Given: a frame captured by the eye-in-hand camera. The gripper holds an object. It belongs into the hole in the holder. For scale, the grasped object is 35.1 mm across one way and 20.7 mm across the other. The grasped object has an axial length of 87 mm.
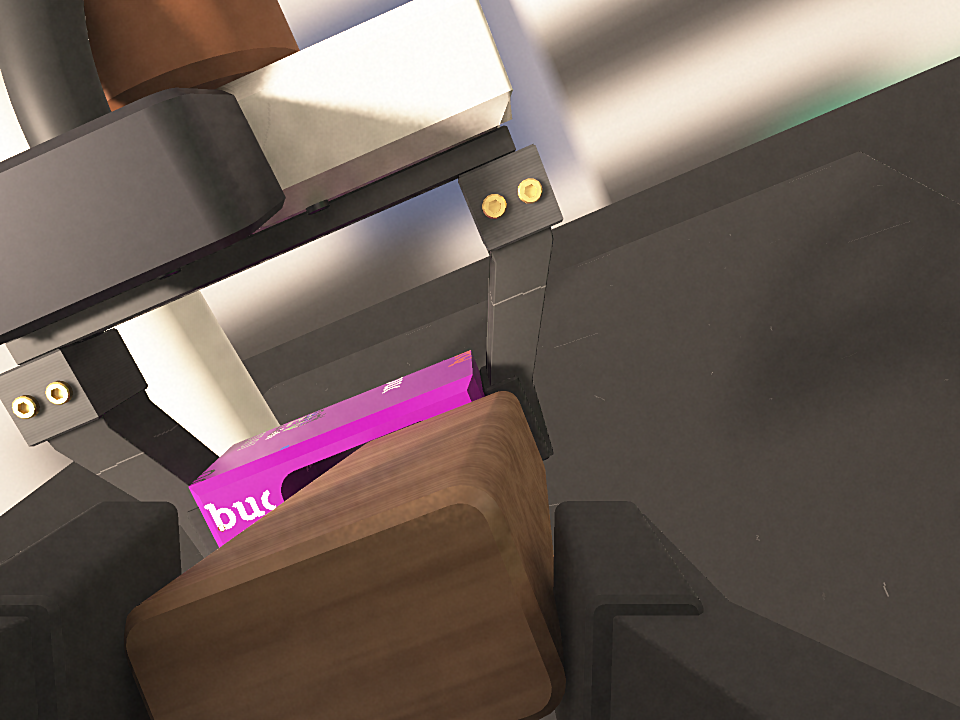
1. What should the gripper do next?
Swing the object's rear end 7° to the right and 7° away from the viewer, pivoting on its tip. Shift the object 13.9 mm to the left and 10.7 mm away from the viewer. Then slide it straight in.

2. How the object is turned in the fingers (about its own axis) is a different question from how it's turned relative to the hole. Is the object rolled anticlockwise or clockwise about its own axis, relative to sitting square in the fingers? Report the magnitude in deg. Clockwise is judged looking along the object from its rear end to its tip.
Anticlockwise, 22°
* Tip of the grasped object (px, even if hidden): (452, 462)
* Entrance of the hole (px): (378, 495)
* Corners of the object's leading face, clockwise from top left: (363, 449), (509, 392), (542, 476), (396, 530)
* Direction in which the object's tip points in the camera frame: [0.07, -0.05, 1.00]
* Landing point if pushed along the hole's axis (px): (452, 459)
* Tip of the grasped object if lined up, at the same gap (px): (377, 499)
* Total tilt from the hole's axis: 10°
